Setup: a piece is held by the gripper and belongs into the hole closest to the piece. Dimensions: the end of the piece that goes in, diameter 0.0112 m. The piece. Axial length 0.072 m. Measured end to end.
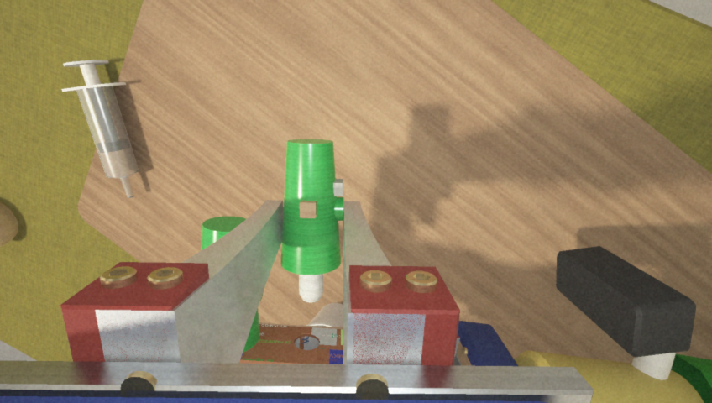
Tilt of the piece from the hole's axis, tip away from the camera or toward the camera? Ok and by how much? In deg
toward, 1°

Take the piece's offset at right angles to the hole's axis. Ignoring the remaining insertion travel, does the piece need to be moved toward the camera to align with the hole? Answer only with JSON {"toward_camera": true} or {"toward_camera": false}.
{"toward_camera": true}

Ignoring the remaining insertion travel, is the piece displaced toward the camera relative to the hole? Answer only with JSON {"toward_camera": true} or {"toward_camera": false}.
{"toward_camera": false}

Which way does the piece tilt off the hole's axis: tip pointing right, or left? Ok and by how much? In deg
right, 3°

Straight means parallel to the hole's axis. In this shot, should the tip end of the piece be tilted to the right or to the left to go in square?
It should be tilted to the left.

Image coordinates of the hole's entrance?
(307, 341)

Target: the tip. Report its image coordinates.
(311, 297)

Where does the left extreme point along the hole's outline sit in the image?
(294, 341)

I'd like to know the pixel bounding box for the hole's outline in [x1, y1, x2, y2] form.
[294, 333, 319, 349]

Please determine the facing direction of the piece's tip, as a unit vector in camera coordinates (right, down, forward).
[-0.02, 0.96, 0.29]

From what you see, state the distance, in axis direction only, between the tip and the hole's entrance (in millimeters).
16.1 mm

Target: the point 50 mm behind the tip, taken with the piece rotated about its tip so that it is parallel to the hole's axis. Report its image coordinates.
(317, 194)

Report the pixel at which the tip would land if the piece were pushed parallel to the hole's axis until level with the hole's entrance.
(309, 327)

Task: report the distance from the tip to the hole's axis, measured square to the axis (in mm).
10.5 mm
